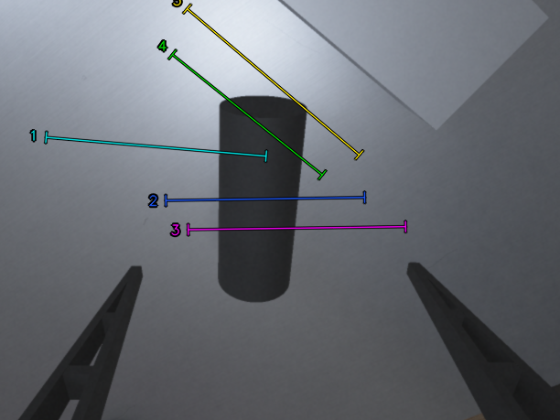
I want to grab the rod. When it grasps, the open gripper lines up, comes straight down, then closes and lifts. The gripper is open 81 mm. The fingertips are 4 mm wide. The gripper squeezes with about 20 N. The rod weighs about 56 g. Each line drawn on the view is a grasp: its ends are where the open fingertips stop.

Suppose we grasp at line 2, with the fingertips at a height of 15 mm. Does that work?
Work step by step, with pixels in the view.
Open fingertips: [165, 200] and [364, 197]
Way in: clear.
The fingers overlap it by 17 mm from their tips.
Width at the pads: 31 mm
Once gripped, the pads press on it head-on.
Weight: about 56 g
Center of mass: [257, 200], 0 mm horizontally from the middle of where it's gripped
The pads can hold that.
Answer: Yes
